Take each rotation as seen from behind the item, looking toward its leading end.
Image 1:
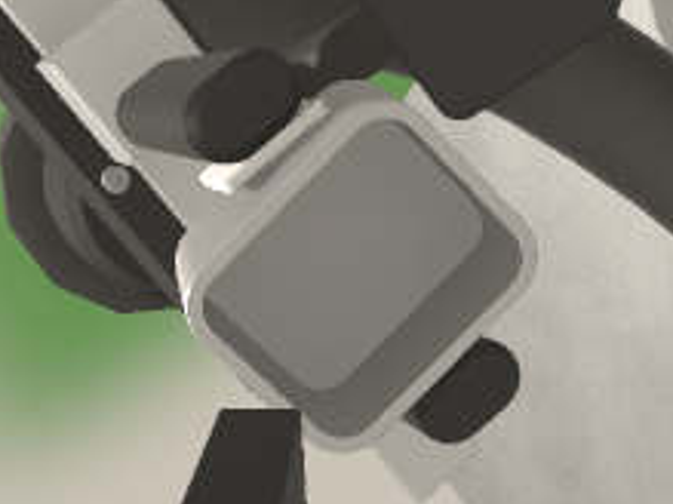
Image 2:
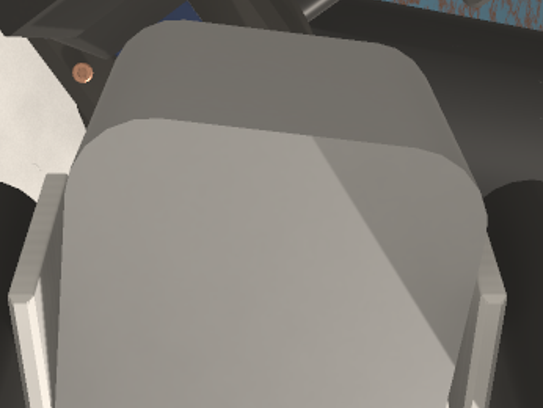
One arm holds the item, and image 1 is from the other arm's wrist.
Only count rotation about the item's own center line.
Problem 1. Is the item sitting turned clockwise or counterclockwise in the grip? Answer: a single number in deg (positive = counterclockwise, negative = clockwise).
-7
